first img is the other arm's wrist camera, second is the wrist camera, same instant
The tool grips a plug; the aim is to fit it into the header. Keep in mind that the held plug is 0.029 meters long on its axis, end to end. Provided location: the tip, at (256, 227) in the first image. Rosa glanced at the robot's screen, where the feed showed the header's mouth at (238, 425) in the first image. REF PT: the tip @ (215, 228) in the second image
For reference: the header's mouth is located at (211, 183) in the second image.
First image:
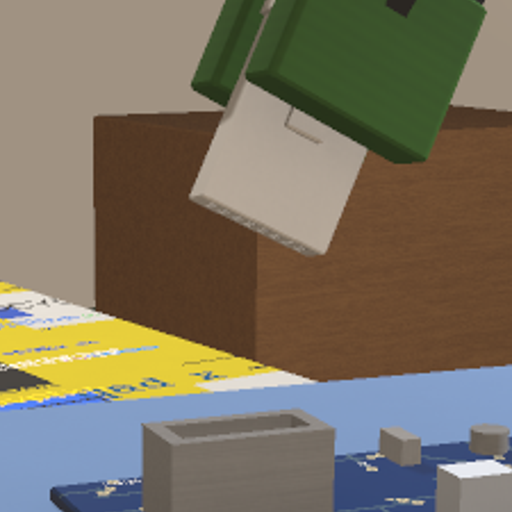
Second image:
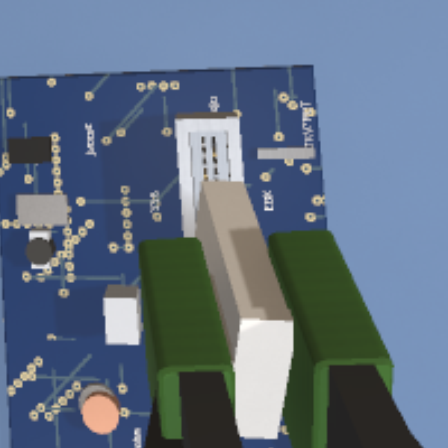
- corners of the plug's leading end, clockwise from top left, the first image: (188, 199), (202, 196), (324, 255), (307, 257)
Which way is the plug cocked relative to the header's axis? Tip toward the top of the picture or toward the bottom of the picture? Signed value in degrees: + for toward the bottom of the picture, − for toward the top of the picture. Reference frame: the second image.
-27
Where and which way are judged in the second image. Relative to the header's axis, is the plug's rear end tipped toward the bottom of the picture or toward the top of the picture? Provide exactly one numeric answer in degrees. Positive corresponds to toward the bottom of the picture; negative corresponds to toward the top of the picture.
27
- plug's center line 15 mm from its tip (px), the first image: (297, 127)
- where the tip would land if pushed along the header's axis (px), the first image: (253, 424)
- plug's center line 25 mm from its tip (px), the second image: (251, 353)
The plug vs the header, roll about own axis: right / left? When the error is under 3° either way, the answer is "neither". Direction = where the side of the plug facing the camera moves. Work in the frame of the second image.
right
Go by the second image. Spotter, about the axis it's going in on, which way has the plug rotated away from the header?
Clockwise
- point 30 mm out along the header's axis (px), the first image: (241, 212)
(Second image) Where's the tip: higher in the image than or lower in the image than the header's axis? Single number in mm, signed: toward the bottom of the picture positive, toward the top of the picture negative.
2
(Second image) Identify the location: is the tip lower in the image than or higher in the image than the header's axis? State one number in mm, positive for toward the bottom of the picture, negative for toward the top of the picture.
2
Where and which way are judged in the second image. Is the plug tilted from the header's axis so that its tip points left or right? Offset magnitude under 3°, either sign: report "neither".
left
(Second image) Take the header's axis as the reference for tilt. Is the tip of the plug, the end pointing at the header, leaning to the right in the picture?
No
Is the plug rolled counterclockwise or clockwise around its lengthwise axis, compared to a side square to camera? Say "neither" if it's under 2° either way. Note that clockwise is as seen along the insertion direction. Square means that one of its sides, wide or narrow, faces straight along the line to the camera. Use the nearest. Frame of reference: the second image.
clockwise
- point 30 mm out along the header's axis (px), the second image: (214, 216)
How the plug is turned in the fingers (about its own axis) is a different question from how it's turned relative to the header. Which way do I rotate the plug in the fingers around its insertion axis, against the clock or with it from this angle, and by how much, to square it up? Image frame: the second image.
Against the clock, 7°
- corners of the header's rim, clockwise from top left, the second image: (188, 131), (226, 130), (234, 235), (196, 235)
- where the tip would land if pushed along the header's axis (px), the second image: (212, 195)
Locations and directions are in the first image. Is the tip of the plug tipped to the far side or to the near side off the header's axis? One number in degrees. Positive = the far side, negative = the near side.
-19
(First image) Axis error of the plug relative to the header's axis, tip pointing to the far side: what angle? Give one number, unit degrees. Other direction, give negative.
-19
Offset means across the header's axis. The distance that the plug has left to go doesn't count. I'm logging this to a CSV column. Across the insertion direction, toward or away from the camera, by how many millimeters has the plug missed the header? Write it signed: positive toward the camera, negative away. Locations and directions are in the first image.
-1
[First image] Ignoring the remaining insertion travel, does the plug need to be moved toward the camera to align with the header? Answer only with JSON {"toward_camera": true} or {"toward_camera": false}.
{"toward_camera": true}
